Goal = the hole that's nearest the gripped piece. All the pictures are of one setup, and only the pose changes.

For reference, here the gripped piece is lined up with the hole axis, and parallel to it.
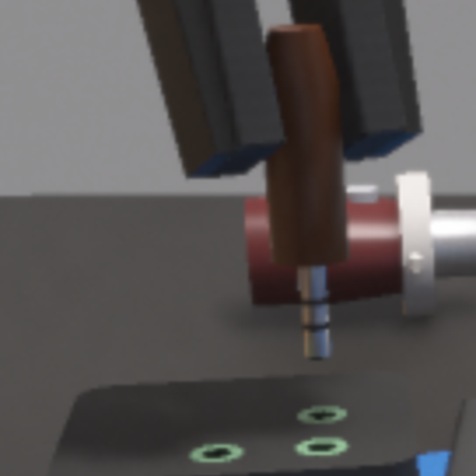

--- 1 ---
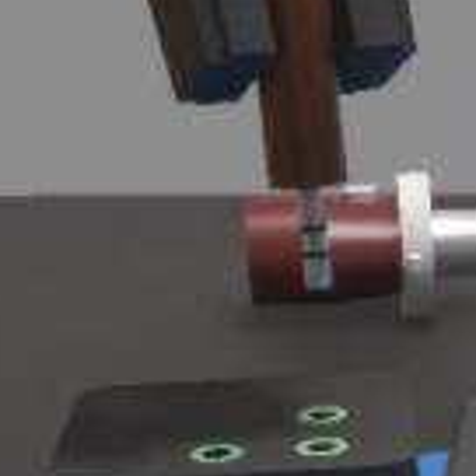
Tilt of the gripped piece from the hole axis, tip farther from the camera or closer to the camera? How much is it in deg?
4.8° closer
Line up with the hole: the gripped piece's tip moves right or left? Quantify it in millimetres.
1 mm left
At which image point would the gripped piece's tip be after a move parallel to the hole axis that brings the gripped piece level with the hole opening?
[329, 421]
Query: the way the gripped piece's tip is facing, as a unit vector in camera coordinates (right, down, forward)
[0.05, 0.96, 0.26]
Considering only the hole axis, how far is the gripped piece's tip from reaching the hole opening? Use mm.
19 mm

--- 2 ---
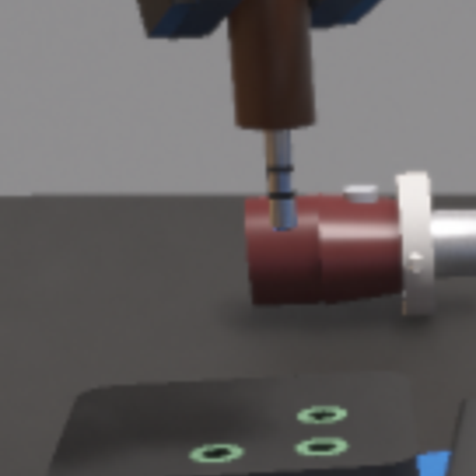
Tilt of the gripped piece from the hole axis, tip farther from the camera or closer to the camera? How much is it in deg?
0.0°
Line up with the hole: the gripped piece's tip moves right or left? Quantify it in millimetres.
3 mm right
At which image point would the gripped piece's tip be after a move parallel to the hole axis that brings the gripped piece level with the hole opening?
[298, 419]
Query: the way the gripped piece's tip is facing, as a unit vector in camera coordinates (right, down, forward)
[0.00, 0.94, 0.34]
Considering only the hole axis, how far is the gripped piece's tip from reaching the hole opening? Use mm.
27 mm

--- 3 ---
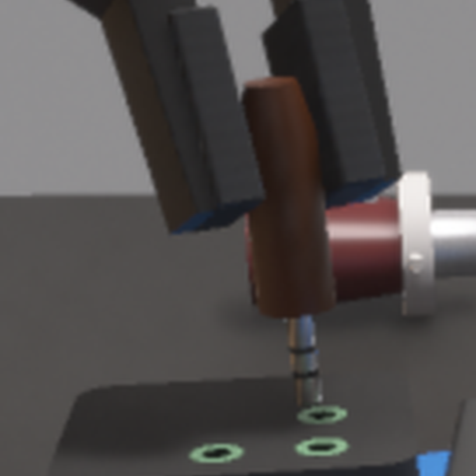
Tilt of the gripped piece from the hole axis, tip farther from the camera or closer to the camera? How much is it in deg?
1.0° farther
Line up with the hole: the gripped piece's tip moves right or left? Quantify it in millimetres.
2 mm right
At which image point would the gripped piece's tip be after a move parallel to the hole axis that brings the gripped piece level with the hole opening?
[310, 414]
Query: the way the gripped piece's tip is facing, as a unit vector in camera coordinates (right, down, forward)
[0.04, 0.93, 0.36]
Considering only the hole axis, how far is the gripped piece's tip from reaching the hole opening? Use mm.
2 mm

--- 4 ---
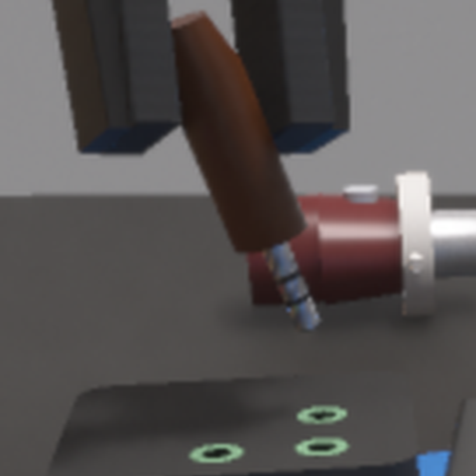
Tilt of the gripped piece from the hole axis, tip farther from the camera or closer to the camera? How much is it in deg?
4.2° farther
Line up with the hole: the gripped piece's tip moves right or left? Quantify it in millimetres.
1 mm right
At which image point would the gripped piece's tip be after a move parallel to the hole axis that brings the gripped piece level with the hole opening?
[315, 408]
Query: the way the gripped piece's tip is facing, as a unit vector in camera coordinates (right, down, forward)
[0.28, 0.85, 0.44]
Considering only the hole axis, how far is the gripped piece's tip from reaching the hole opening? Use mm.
12 mm
